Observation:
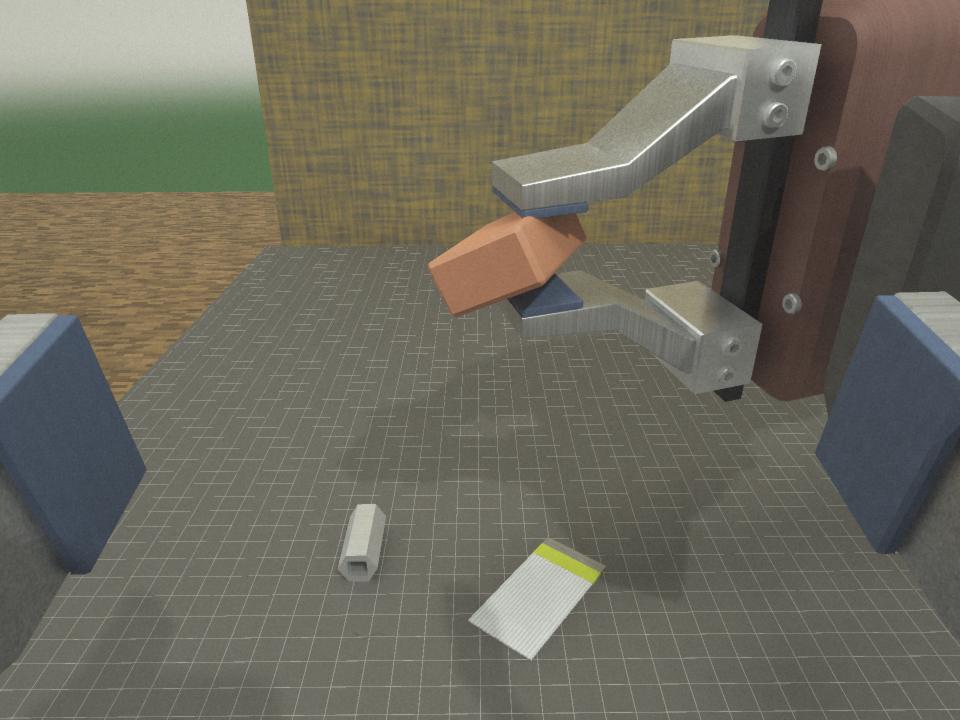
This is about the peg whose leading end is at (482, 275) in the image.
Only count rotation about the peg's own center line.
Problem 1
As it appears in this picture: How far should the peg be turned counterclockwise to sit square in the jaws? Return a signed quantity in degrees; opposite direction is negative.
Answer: -28
